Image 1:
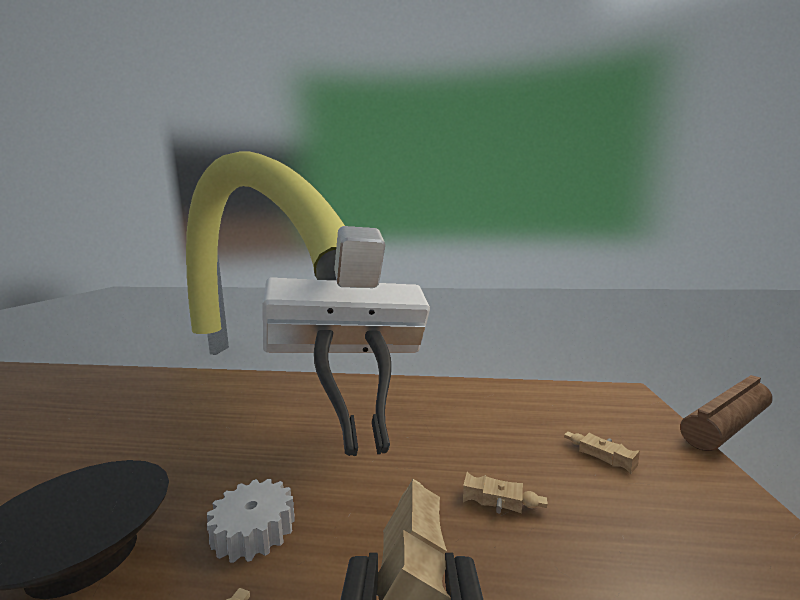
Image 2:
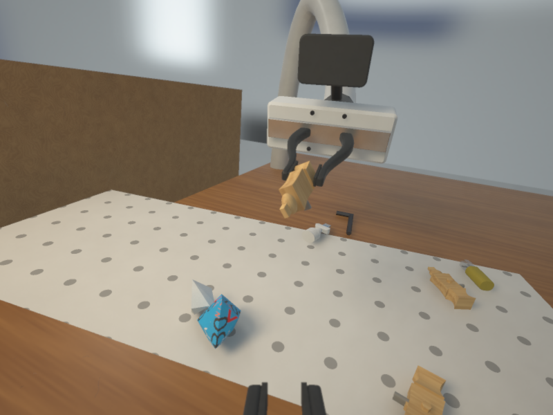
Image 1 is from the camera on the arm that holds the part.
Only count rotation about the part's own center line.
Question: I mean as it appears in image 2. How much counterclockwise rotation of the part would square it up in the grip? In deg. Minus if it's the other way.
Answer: -30.8
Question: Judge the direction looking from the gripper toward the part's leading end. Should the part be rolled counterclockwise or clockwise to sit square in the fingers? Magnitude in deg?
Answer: 30.8 degrees counterclockwise
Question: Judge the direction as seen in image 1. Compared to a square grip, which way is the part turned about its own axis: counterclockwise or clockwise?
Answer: Clockwise
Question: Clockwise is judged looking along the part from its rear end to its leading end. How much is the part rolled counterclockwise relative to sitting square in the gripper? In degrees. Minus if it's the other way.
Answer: -30.8
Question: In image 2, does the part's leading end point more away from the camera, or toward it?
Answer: Toward
